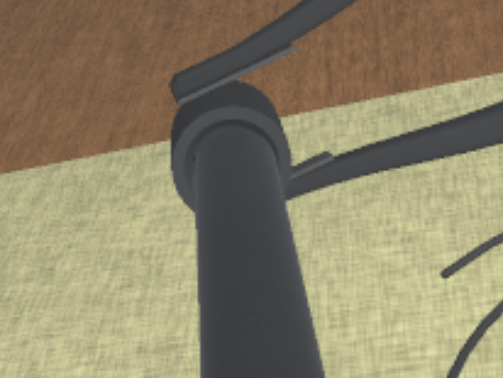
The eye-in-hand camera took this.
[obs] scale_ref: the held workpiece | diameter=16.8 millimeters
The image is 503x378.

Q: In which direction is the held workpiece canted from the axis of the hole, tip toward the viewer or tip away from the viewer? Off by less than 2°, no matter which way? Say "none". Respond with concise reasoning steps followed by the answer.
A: If it were straight, the held workpiece would be seen about 17° from end-on
It's seen about 20° from end-on
Its back end leans 20 - 17 = 3° away from the viewer, so its tip points toward the viewer
So: Toward
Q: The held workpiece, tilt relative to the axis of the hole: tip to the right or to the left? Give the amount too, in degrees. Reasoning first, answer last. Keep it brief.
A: Tip at (235, 168)
50 mm back along its center line: (248, 274)
If it were straight, that would be at (252, 261)
The difference has a component of 5.7 px to the left
At about 6.16 px/mm, that's 5.7 / 6.16 = 0.9 mm
Its back end leans asin(0.9 / 50) = 1° that way, so its tip points to the right
So: 1° right
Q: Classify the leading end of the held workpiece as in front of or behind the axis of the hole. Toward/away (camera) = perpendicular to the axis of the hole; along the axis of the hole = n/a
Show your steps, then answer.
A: Tip at (235, 168), hole at (231, 166)
Gap along the axis ≈ 27.2 mm
Pushed straight in, it lands at (228, 132)
Its miss has a component of 34.2 px toward the viewer
Scale that way ≈ 4.29 px/mm
Offset = 34.2 / 4.29 = 8.0 mm
So: In front
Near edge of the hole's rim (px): (224, 128)
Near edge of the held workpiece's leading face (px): (228, 129)
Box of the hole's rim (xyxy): [192, 127, 270, 204]
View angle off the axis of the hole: 17°
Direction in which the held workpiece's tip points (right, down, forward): [0.01, -0.53, 0.85]
